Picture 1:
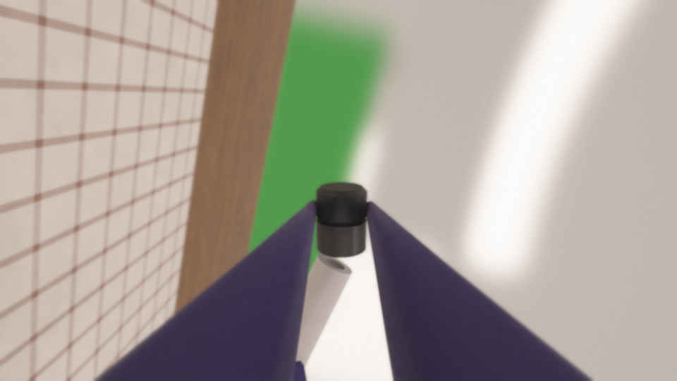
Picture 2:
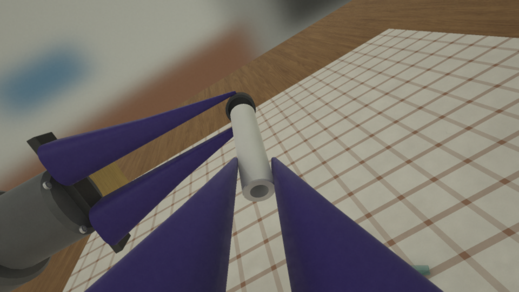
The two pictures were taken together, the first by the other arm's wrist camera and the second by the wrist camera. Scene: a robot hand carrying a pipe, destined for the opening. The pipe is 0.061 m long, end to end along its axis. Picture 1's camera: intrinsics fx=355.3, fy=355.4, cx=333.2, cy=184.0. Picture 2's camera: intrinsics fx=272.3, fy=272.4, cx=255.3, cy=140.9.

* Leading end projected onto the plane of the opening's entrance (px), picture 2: (242, 113)
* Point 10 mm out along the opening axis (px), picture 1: (341, 272)
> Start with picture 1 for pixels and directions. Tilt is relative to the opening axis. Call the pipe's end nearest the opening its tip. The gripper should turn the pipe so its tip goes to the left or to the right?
So the tip goes to the left.
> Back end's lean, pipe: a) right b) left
b
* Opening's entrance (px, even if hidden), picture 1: (341, 248)
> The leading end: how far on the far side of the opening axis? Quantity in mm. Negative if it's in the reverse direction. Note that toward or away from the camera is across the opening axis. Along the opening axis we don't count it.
+0.1
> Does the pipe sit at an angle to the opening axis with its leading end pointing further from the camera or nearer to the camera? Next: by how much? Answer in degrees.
6.2° further
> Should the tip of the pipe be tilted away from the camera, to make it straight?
No
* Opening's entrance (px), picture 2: (240, 109)
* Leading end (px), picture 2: (242, 114)
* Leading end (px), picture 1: (335, 263)
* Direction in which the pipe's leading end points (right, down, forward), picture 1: [0.43, -0.90, -0.10]
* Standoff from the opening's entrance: 6.5 mm
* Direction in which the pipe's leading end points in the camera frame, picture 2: [-0.16, -0.63, 0.76]
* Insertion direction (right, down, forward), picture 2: [-0.05, -0.24, 0.97]
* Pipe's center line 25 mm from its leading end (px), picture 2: (248, 140)
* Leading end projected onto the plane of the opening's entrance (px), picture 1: (335, 247)
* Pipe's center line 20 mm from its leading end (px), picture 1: (313, 307)
